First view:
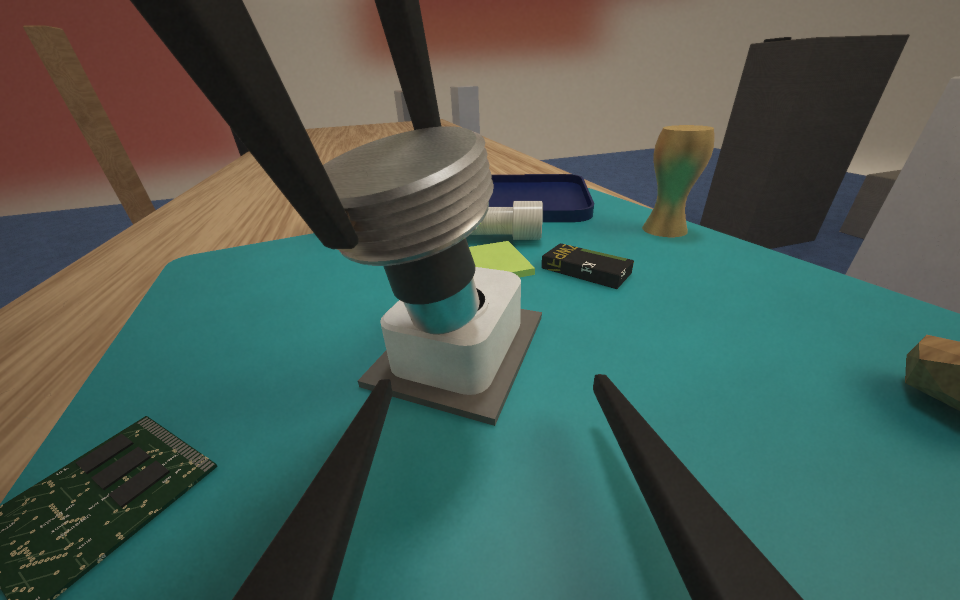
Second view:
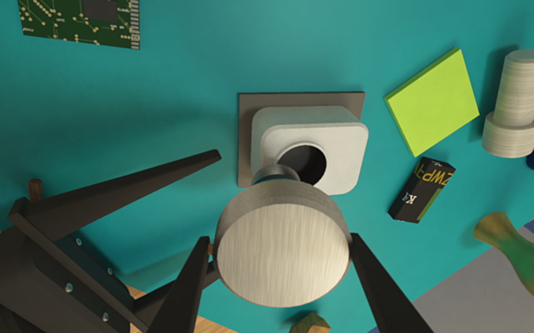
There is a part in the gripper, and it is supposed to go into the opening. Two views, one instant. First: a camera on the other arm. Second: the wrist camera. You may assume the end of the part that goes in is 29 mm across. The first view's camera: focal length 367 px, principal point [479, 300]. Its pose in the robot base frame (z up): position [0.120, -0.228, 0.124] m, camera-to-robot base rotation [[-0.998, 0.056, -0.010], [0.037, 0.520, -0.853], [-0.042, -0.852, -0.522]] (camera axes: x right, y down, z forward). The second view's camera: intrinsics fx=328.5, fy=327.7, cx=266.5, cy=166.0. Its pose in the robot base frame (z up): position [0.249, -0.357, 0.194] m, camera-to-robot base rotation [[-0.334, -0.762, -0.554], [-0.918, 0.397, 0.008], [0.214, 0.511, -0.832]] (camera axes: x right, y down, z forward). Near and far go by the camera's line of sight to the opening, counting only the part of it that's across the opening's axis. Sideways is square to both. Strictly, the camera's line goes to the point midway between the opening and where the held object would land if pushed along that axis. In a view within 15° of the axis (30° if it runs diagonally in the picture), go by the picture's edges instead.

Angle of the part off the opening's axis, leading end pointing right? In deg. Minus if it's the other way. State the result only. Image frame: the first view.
+10.5
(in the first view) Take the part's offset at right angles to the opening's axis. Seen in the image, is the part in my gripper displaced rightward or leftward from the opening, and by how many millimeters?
Leftward, 2.4 mm
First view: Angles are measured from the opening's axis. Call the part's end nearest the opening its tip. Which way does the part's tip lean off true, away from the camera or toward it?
Away
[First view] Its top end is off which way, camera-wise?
Toward the camera.
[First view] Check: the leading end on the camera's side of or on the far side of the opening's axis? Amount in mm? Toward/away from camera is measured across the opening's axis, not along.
camera's side, 17.8 mm
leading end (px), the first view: [445, 310]
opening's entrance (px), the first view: [450, 300]
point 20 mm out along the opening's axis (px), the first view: [446, 261]
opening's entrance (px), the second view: [301, 168]
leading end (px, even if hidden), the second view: [275, 185]
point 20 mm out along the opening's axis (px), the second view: [312, 187]
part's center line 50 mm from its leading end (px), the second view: [281, 239]
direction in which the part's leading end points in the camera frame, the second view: [-0.02, -0.42, 0.91]
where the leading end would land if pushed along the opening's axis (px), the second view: [273, 179]
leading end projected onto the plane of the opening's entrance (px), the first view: [447, 322]
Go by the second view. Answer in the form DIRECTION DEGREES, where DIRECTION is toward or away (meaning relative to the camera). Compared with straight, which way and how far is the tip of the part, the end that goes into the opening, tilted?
away 10.4
